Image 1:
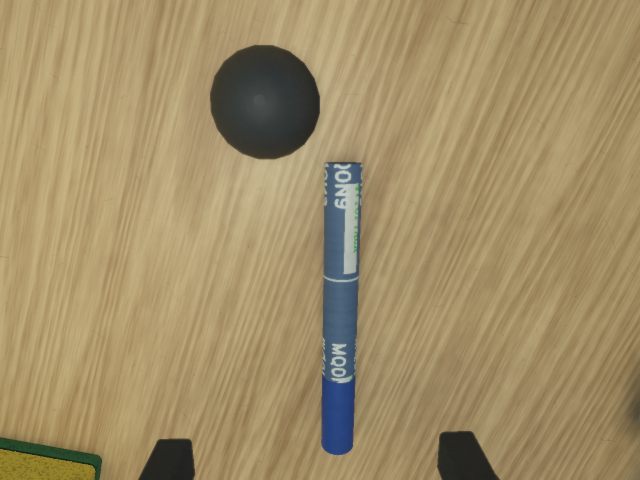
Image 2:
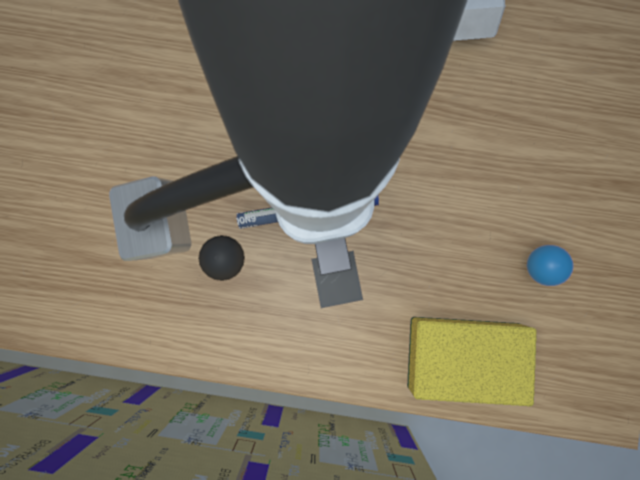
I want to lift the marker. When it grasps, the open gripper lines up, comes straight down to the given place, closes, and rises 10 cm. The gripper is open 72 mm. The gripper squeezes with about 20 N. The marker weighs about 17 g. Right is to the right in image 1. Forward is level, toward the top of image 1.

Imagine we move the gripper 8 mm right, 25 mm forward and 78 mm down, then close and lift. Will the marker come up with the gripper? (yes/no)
yes

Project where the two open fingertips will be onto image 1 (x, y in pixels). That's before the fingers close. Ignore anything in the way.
(252, 281) and (407, 278)

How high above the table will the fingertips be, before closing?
4 mm

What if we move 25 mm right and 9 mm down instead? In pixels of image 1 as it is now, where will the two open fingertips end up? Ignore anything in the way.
(282, 433) and (508, 428)

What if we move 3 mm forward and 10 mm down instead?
(201, 425) and (429, 419)
